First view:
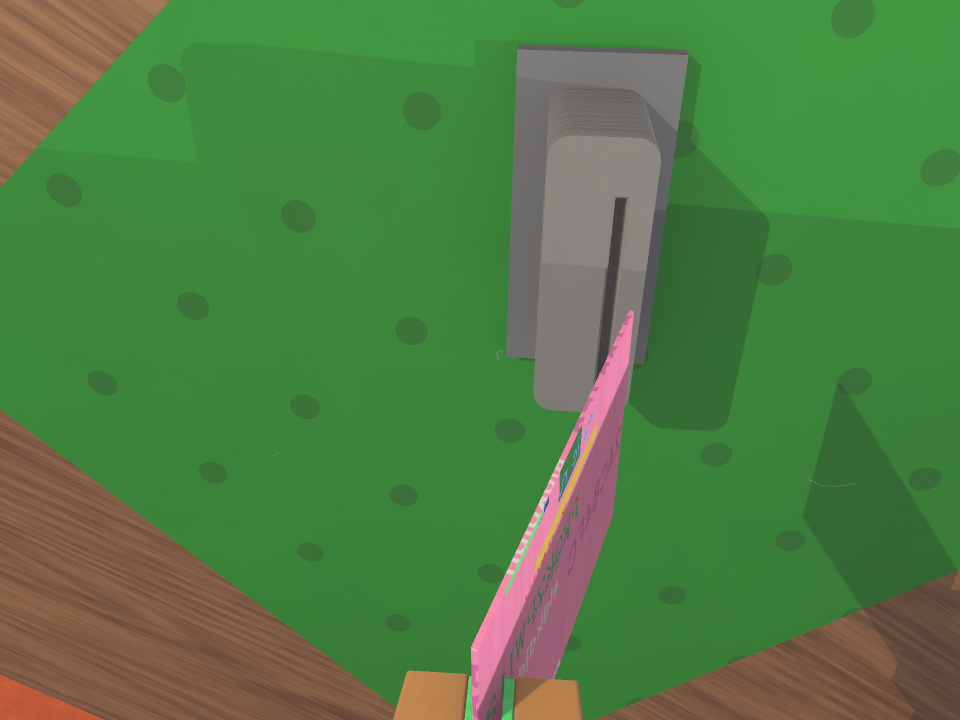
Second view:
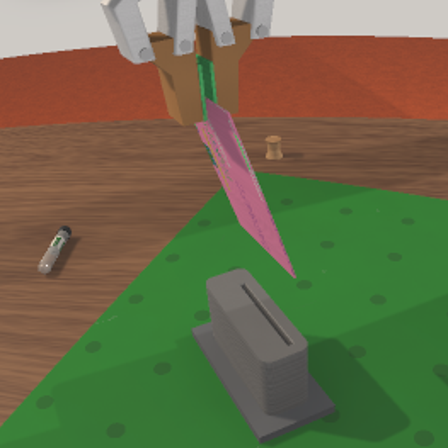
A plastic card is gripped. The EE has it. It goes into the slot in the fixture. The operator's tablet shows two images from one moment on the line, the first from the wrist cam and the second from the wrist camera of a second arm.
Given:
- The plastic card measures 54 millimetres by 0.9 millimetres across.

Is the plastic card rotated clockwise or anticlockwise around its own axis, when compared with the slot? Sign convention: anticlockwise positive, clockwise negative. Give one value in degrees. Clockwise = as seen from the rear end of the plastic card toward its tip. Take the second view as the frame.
1
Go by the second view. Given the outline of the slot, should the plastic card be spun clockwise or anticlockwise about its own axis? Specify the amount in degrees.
clockwise, 1 degree
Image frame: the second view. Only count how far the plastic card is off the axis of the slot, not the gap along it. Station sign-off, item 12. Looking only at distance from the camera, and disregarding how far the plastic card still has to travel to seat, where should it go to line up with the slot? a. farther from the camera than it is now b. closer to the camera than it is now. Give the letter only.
a
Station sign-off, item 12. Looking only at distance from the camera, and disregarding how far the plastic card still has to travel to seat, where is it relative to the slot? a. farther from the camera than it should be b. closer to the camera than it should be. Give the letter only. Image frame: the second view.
b
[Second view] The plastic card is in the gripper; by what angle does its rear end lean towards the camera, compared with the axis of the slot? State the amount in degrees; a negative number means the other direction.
7
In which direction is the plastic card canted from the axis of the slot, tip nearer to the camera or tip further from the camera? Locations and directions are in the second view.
further
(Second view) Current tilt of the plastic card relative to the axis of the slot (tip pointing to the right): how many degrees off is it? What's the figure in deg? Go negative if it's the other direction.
15
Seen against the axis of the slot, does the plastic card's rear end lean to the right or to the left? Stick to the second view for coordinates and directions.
left
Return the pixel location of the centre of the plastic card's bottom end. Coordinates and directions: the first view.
[620, 420]
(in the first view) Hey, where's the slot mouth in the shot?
[609, 302]
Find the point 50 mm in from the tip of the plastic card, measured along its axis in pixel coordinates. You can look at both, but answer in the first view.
[553, 588]
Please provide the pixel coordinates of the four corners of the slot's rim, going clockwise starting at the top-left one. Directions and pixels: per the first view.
[615, 198], [627, 199], [604, 393], [594, 392]
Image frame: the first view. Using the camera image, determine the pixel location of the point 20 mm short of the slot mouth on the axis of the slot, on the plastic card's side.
[614, 344]
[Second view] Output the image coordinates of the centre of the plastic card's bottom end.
[266, 249]
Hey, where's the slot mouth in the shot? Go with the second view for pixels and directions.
[265, 312]
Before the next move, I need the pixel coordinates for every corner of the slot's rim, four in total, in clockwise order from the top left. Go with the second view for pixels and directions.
[240, 284], [244, 283], [293, 343], [288, 344]
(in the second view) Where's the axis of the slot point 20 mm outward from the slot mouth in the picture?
[262, 281]
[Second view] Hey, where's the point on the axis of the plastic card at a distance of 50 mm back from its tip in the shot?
[230, 165]
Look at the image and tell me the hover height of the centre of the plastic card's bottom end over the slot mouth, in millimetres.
42.2 mm
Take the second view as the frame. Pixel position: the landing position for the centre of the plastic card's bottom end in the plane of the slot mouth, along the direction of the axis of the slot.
[270, 317]
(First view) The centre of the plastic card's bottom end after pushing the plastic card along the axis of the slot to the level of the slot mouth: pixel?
[610, 320]
